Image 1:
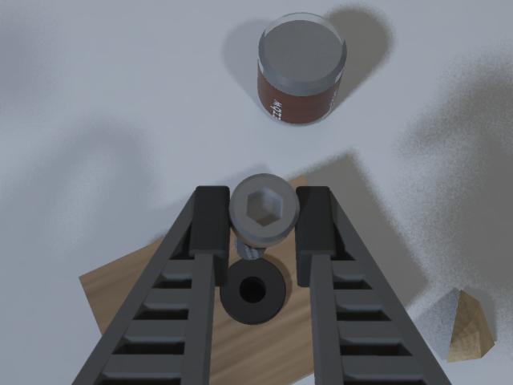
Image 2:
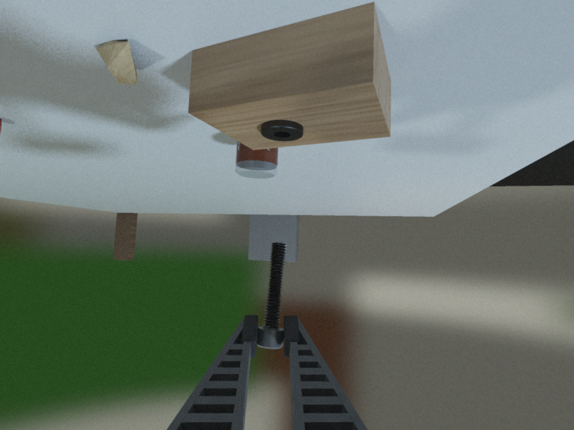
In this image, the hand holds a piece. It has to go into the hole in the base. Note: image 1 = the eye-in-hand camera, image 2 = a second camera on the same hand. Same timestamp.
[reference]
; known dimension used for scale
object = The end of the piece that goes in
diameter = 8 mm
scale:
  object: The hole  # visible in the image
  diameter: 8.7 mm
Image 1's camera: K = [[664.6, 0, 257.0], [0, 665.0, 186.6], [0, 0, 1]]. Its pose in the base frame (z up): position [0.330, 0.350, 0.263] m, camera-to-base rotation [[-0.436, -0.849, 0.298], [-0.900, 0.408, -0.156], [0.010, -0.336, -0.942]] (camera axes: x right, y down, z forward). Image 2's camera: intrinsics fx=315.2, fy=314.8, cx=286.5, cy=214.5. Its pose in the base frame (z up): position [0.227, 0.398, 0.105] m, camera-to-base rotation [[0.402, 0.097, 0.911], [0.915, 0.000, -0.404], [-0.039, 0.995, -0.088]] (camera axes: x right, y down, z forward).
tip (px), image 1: (250,244)
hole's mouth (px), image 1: (252,289)
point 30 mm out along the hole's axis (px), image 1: (253,269)
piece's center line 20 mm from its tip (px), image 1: (255,231)
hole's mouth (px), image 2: (281,134)
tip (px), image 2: (279,242)
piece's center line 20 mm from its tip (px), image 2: (275,283)
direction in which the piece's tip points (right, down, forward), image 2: [0.09, -0.97, 0.21]
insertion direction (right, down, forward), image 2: [0.04, -1.00, 0.09]
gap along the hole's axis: 54 mm
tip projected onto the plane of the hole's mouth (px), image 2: (283,135)
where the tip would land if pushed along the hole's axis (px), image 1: (250,287)
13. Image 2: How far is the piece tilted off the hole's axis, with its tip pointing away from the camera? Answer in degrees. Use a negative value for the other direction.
+7
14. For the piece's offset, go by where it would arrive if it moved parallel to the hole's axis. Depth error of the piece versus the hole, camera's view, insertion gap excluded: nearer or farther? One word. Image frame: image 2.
farther
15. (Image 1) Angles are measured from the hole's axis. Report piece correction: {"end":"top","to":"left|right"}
{"end":"top","to":"left"}
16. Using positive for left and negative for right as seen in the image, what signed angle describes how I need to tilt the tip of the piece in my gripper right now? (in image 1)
-3°
